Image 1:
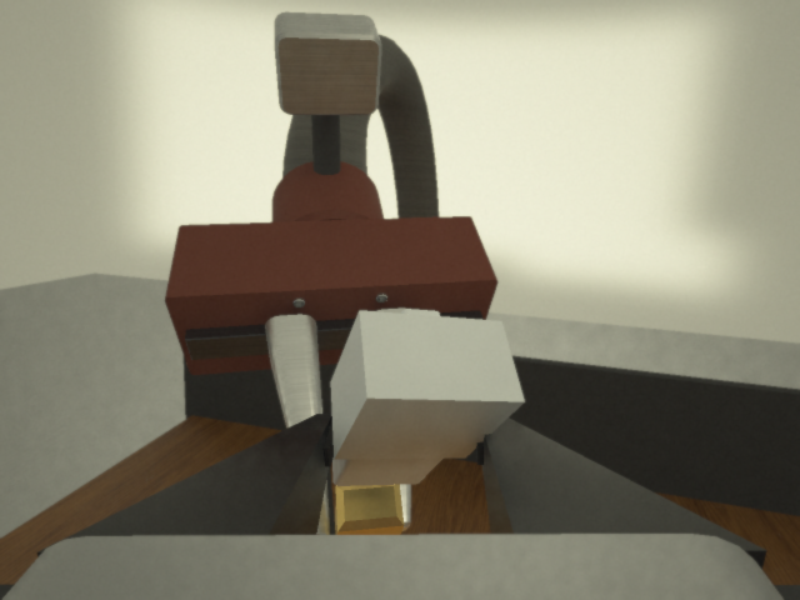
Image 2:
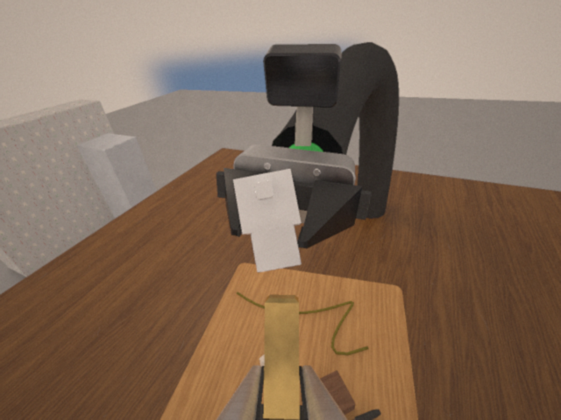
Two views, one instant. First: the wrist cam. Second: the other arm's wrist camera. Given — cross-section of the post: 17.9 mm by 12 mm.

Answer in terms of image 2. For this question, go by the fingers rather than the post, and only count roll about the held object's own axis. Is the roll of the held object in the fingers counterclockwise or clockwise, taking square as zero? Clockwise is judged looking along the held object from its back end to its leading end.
counterclockwise

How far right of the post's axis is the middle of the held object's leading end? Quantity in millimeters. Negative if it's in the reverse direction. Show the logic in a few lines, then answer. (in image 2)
Leading end at [279, 266], post at [282, 296]
Gap along the axis ≈ 16.7 mm
Pushed straight on, it lands at [279, 299]
Its miss has a component of 2.4 px left
Scale that way ≈ 1.88 px/mm
Offset = 2.4 / 1.88 = 1.3 mm
Answer: -1.3

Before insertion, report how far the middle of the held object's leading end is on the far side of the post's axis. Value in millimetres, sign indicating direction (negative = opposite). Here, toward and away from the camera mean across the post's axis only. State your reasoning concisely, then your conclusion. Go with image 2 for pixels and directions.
Image 2: leading end at [279, 266], post at [282, 296]
Image 1: leading end at [375, 452], post at [369, 503]
Let g be the gap along the axis, d the offset away from image 2's camera, and s the offset to the right in image 2
s ≈ -1.3 mm
In image 2 it looks 14.6 mm out along the axis: 0.97 g + 0.22 d = 14.6
In image 1 it looks 11.9 mm out along the axis: 0.28 g - 0.91 d - 0.3 s = 11.9
Solving: g = 16.8 mm, d = -7.5 mm
Answer: -7.5

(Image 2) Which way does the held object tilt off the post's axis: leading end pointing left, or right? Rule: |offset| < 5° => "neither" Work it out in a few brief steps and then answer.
Leading end at [279, 266]
30 mm back along its center line: [269, 210]
If it were straight, that would be at [280, 209]
The difference has a component of 10.6 px left
At about 1.87 px/mm, that's 10.6 / 1.87 = 5.7 mm
Its back end leans asin(5.7 / 30) = 11° that way, so its leading end points right
Answer: right

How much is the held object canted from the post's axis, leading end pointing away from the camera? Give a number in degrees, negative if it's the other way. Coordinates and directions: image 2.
-1
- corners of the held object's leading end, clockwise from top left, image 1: [330, 422], [412, 422], [420, 484], [333, 486]
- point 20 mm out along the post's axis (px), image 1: [374, 478]
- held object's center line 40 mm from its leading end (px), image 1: [426, 377]
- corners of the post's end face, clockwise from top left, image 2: [270, 294], [294, 294], [295, 298], [268, 297]
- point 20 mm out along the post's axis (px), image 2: [282, 259]
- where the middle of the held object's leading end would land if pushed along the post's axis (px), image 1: [371, 475]

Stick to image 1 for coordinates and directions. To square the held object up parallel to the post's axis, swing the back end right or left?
left
